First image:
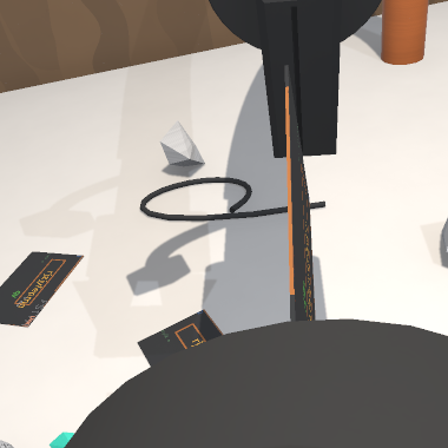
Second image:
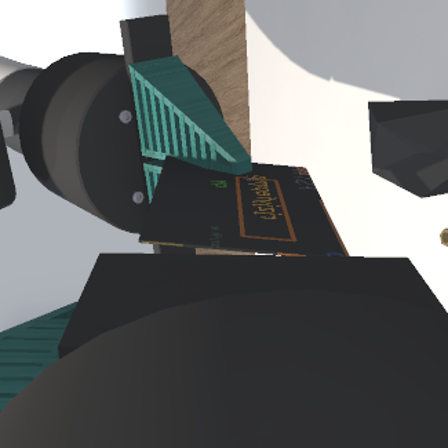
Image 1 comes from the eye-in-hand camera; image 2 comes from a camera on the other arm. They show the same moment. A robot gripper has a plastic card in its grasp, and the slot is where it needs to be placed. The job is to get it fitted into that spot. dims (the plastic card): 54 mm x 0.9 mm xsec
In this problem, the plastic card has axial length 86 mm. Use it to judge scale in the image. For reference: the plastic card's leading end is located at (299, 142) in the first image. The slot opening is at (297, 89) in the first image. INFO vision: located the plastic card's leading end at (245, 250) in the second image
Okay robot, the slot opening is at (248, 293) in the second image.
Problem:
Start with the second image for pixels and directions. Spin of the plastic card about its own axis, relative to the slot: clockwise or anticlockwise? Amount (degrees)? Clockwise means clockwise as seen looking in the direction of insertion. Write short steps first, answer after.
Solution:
Across its leading end, its midline runs from (143, 241) to (345, 259)
Matched to the slot, that would run from (143, 249) to (346, 252)
So it's rolled about 4° anticlockwise
So: Anticlockwise, 4°
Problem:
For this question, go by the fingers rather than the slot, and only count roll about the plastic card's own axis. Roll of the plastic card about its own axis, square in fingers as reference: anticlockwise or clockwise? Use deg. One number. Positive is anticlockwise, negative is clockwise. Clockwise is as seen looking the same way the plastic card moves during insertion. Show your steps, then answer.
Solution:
Across its leading end, its midline runs from (143, 241) to (345, 259)
Square in the fingers, that would run from (144, 258) to (347, 242)
So it's rolled about 10° anticlockwise
So: 10
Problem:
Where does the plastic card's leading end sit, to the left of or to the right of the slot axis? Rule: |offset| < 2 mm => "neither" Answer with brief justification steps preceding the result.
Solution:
Leading end at (245, 250), slot at (248, 293)
Gap along the axis ≈ 22.6 mm
Pushed straight in, it lands at (249, 292)
Its miss has a component of 0.8 px to the right
Scale that way ≈ 4.6 px/mm
Offset = 0.8 / 4.6 = 0.2 mm
So: neither
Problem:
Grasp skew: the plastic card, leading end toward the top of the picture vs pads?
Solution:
Yes
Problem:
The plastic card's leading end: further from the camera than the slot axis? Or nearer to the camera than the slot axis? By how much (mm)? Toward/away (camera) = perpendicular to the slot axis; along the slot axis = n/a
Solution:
Nearer, 0.2 mm
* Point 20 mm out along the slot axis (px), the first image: (299, 136)
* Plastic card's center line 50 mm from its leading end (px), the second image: (238, 190)
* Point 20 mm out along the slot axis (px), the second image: (244, 255)
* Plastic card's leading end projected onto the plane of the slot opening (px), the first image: (297, 90)
